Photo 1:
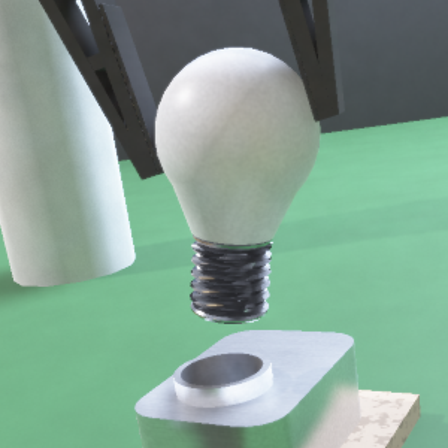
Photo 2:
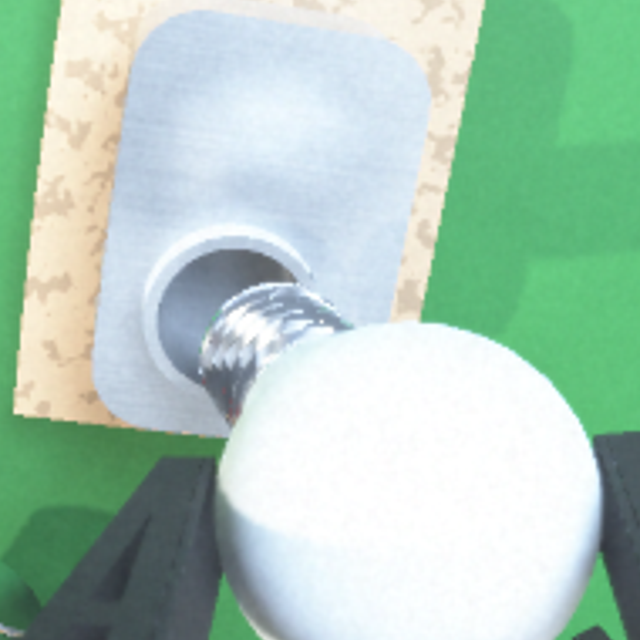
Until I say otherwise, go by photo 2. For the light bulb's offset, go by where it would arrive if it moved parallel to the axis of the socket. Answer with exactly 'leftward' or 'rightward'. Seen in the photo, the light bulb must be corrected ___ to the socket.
leftward
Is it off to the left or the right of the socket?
right
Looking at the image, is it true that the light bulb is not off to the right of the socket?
No
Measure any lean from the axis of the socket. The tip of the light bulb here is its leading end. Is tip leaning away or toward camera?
toward
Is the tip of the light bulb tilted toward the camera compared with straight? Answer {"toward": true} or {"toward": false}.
{"toward": true}
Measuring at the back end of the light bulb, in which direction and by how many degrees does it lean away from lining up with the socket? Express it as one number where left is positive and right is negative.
-11.1°
